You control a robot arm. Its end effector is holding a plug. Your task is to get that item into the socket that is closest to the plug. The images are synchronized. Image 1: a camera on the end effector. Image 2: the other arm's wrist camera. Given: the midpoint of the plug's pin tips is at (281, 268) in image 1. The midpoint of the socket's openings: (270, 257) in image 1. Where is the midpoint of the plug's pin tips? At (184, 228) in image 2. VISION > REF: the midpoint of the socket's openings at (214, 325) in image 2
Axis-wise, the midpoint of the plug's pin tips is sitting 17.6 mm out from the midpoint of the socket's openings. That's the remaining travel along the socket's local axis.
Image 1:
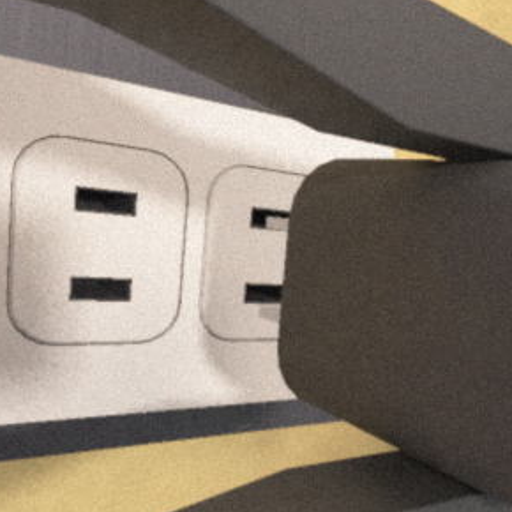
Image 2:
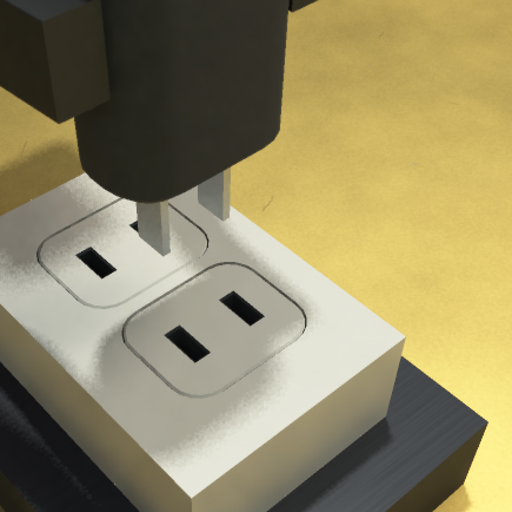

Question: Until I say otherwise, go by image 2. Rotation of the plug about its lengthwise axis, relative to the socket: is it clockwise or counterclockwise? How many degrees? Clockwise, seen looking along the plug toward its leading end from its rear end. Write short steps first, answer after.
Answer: Across its leading end, its midline runs from (150, 248) to (217, 209)
Matched to the socket, that would run from (150, 248) to (217, 209)
So it's rolled about 0°
Answer: 0°
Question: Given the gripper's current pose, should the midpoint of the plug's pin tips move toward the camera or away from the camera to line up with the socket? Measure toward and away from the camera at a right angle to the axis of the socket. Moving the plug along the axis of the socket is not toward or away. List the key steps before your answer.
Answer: Image 2: leading end at (184, 228), socket at (214, 325)
Image 1: leading end at (281, 268), socket at (270, 257)
Let g be the gap along the axis, d the offset away from image 2's camera, and s the offset to the right in image 2
s ≈ -4.9 mm
In image 2 it looks 15.9 mm out along the axis: 0.67 g + 0.75 d + 0.02 s = 15.9
In image 1 it looks 1.9 mm out along the axis: 0.48 g - 0.75 d + 0.46 s = 1.9
Solving: g = 17.5 mm, d = 5.7 mm
Answer: toward
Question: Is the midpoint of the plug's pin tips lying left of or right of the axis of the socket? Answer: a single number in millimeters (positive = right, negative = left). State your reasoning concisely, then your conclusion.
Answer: Leading end at (184, 228), socket at (214, 325)
Gap along the axis ≈ 17.6 mm
Pushed straight in, it lands at (186, 301)
Its miss has a component of 27.8 px left
Scale that way ≈ 5.64 px/mm
Offset = 27.8 / 5.64 = 4.9 mm
Answer: -4.9
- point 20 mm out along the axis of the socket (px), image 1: (334, 272)
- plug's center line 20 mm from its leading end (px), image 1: (361, 287)
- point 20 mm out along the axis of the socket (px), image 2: (215, 241)
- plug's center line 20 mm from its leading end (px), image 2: (181, 126)
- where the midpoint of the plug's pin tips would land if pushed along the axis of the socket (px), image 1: (227, 254)
